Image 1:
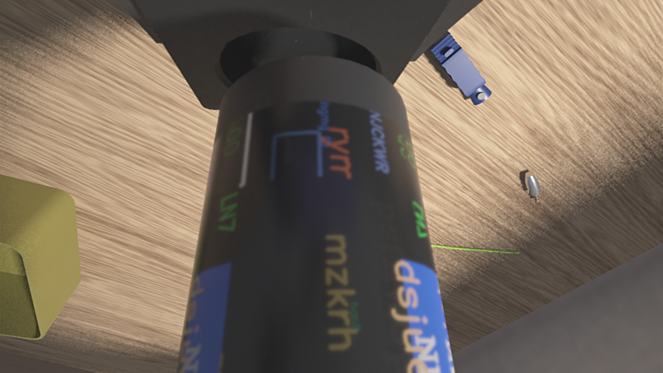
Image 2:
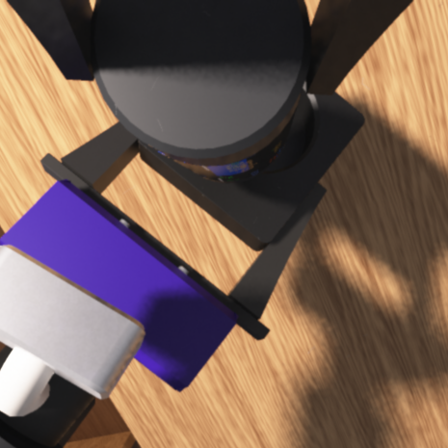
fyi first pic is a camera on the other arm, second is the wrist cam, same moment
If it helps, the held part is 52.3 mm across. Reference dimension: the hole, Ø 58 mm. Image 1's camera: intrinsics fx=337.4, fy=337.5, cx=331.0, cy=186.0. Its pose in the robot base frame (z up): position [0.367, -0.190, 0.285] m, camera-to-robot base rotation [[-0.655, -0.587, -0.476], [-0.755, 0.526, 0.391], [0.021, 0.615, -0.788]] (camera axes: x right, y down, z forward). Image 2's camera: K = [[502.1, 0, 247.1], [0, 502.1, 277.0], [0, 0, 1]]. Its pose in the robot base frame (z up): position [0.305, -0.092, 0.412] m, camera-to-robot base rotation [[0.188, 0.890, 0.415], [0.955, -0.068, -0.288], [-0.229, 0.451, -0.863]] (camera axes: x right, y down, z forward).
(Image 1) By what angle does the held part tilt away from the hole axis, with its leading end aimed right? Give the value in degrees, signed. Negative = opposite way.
0

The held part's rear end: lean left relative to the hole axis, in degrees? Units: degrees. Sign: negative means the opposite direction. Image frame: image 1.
0

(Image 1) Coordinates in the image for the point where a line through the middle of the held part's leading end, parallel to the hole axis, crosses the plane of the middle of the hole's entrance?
[315, 37]

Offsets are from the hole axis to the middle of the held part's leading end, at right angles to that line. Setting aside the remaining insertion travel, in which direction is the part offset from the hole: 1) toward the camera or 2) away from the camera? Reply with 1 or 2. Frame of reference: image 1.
1

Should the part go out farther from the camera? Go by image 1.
Yes

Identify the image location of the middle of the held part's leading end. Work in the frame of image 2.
[229, 122]

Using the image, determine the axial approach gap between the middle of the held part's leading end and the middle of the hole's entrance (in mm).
28 mm

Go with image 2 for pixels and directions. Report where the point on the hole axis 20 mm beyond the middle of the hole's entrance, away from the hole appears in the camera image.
[268, 94]

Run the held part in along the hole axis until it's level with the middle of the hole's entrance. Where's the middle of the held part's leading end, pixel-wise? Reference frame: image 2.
[221, 147]

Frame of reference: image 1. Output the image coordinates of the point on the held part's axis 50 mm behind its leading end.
[316, 305]

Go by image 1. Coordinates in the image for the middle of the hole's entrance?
[299, 78]

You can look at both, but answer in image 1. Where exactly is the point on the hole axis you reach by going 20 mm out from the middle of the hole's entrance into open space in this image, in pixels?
[298, 129]

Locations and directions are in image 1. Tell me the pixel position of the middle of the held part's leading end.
[314, 124]

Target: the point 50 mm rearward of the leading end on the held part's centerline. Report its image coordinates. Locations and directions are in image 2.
[218, 95]

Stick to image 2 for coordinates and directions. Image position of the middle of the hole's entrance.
[260, 114]

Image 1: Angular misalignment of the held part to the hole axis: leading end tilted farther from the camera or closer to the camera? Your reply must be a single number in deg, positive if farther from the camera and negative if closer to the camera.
20

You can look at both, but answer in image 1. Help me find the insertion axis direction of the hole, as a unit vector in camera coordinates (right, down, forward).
[0.00, -0.99, 0.16]

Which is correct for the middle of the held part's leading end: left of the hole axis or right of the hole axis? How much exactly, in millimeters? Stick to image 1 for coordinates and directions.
Right, 5 mm

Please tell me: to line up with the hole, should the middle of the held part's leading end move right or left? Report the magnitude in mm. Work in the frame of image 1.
Left, 5 mm
